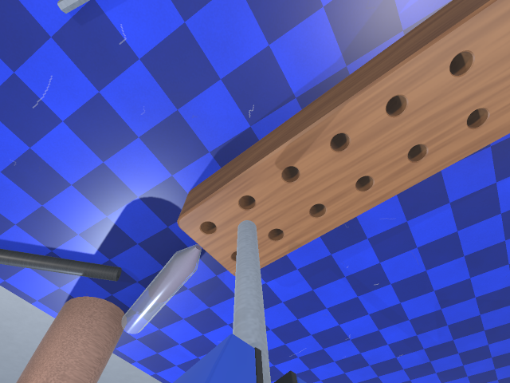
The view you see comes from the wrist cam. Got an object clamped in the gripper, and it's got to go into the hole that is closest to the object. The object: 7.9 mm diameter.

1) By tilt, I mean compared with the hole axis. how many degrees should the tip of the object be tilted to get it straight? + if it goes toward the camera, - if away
+10°
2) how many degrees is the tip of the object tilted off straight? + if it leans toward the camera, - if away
-10°
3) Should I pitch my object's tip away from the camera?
No.
